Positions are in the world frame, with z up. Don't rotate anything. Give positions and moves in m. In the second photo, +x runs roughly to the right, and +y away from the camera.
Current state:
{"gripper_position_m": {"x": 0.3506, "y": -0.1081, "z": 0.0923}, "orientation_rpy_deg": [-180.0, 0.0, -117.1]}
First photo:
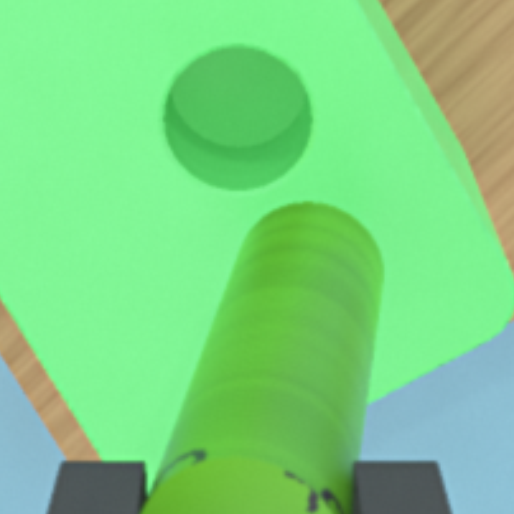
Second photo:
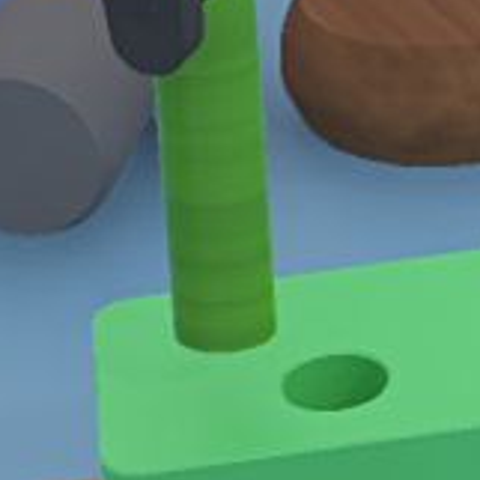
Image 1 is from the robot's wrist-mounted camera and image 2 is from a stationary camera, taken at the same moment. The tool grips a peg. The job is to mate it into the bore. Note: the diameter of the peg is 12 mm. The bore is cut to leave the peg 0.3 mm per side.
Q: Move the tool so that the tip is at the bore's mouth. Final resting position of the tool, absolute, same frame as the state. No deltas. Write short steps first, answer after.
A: Now at {"x": 0.3506, "y": -0.1081, "z": 0.0923}
Move by {"x": 0.0117, "y": 0.0006, "z": -0.0086}
x: 0.3506 + 0.0117 = 0.3623
y: -0.1081 + 0.0006 = -0.1075
z: 0.0923 - 0.0086 = 0.0837
Answer: {"x": 0.3623, "y": -0.1075, "z": 0.0837}
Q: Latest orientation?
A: [-180.0, 0.0, -117.1]
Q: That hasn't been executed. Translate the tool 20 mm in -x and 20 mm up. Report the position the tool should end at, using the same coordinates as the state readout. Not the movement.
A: {"x": 0.3306, "y": -0.1081, "z": 0.1123}
